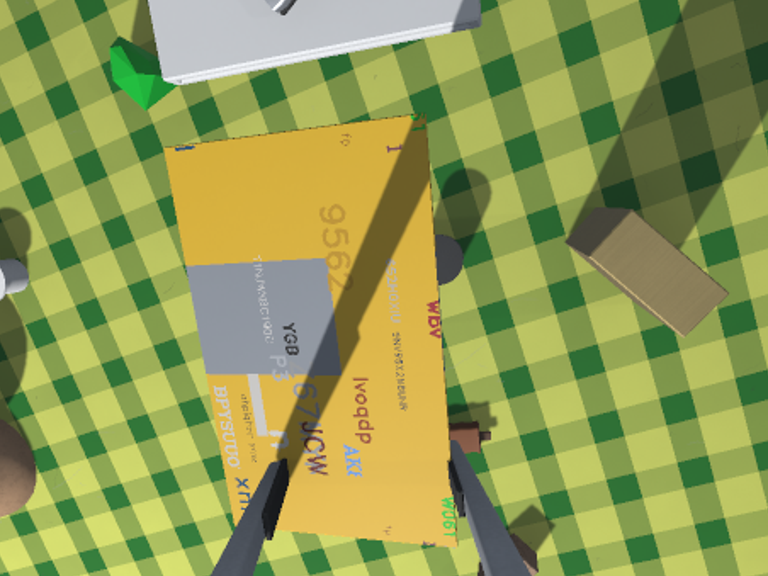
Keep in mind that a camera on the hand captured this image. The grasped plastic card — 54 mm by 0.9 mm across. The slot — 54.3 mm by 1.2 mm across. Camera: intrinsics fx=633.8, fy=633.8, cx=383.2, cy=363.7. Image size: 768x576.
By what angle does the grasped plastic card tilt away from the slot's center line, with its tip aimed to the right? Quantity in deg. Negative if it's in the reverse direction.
1.0
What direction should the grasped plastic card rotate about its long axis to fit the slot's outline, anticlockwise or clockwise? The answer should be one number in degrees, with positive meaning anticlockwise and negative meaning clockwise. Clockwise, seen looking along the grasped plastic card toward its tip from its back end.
-5.8
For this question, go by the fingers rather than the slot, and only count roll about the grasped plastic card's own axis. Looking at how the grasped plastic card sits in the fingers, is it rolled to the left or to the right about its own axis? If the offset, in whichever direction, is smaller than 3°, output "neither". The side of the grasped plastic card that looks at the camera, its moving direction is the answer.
left
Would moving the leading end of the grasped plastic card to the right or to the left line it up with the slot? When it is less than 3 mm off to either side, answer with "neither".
right
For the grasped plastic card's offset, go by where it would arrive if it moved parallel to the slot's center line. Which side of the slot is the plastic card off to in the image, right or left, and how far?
Left, 7.5 mm
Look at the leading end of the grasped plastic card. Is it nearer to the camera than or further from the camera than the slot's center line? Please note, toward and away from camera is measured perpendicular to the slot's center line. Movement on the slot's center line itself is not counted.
further
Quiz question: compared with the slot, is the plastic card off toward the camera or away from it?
Away from it
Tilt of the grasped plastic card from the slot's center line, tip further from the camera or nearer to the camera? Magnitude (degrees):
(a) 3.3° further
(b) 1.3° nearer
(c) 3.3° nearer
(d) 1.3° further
c
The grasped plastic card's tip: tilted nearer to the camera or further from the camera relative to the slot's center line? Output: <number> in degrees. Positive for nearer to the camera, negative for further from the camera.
3.3
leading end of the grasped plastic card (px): (285, 131)
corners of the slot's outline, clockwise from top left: (184, 80), (461, 26), (462, 28), (187, 81)
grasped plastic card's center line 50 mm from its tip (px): (319, 384)
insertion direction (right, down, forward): [-0.12, -0.97, -0.23]
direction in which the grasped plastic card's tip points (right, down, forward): [-0.10, -0.95, -0.29]
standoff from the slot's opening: 11.7 mm
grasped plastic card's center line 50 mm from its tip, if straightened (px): (323, 388)
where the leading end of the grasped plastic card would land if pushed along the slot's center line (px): (275, 63)
